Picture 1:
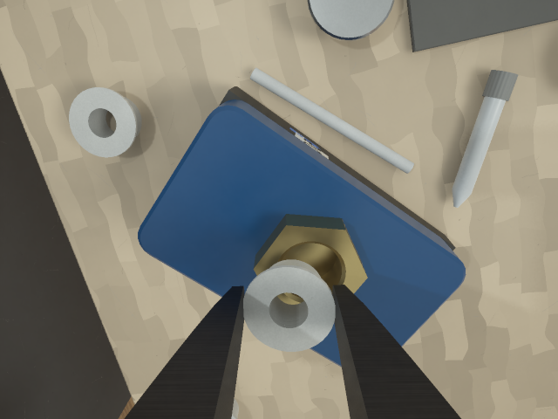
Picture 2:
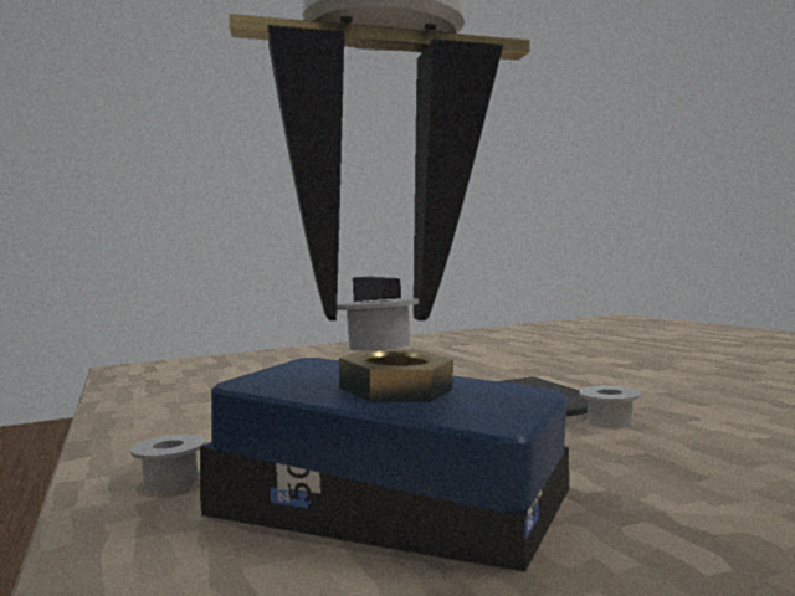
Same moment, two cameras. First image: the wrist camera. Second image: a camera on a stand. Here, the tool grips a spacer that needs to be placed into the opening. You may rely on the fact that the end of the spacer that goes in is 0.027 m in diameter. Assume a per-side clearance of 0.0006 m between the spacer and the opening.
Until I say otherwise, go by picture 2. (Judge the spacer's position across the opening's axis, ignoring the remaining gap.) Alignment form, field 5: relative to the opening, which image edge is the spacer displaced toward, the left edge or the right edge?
Left edge
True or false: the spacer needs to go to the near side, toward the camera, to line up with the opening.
False
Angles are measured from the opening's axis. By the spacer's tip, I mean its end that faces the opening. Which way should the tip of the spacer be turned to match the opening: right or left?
Left
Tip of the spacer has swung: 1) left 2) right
2
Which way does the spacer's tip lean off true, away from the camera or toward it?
Toward
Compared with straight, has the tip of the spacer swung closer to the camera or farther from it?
closer
